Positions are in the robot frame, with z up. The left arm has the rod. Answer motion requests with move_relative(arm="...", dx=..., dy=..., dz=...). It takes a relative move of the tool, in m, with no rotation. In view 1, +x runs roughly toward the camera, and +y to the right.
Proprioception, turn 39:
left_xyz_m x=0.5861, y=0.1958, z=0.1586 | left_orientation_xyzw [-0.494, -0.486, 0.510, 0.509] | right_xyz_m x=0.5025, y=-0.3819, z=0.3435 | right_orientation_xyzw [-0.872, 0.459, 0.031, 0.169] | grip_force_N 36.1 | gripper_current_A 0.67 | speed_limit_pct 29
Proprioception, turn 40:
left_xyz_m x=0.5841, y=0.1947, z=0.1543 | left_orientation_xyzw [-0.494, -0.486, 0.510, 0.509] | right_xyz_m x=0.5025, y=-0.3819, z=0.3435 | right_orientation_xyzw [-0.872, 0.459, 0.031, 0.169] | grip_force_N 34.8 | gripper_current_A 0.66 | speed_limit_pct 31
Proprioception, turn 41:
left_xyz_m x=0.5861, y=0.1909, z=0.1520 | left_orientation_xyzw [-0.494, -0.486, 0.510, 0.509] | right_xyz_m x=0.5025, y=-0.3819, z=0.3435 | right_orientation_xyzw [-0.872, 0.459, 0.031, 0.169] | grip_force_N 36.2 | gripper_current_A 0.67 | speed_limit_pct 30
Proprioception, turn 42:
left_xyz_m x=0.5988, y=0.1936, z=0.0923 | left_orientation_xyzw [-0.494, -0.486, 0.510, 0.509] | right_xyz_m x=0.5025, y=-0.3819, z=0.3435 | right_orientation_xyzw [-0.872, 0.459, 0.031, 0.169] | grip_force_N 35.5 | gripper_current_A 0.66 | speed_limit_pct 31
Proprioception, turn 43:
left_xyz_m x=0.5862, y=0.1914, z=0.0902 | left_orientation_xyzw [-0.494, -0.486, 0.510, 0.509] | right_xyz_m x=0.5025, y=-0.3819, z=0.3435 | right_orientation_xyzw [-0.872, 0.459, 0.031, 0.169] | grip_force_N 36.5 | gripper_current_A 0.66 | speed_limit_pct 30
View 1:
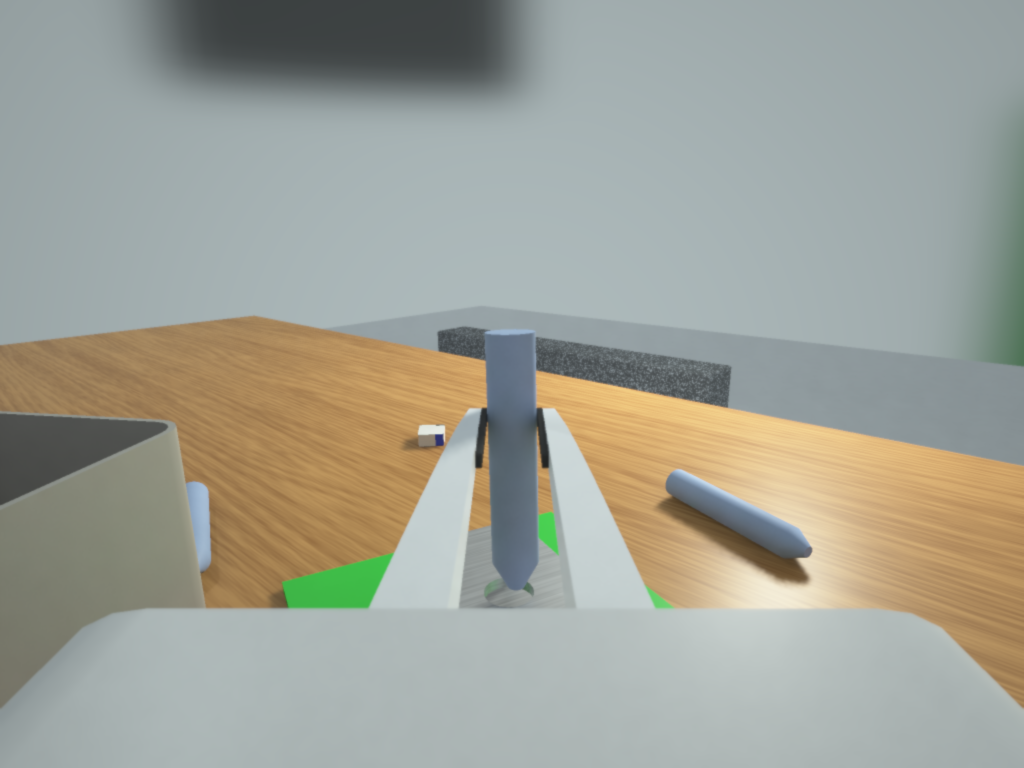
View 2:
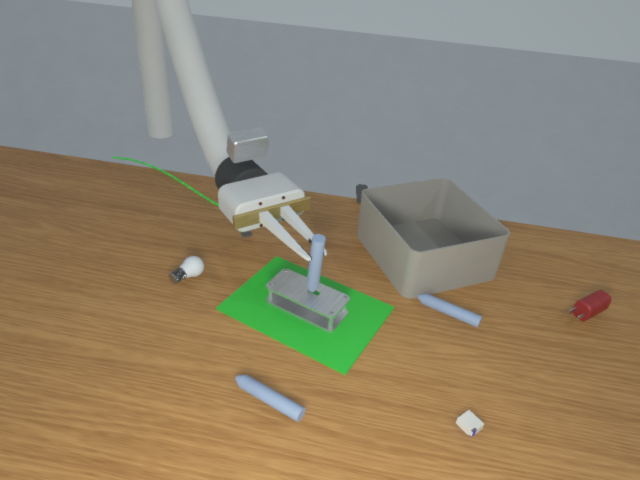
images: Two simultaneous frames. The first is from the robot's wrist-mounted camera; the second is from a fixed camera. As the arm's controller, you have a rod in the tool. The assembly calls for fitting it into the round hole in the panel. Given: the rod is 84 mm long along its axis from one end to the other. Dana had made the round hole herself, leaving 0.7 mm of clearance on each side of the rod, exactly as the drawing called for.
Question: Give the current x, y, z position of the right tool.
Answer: x=0.5025, y=-0.3819, z=0.3435
